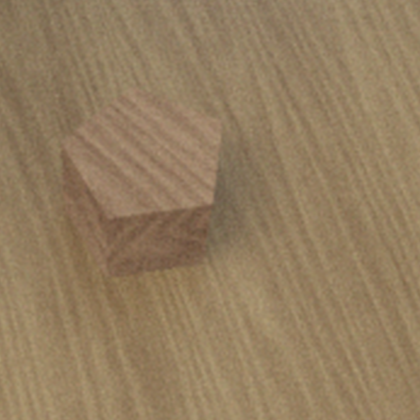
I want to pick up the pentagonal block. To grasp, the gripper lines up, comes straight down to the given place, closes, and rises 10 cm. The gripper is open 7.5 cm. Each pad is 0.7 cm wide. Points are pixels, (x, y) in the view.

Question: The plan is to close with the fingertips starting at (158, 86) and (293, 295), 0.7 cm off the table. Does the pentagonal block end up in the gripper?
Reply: No.
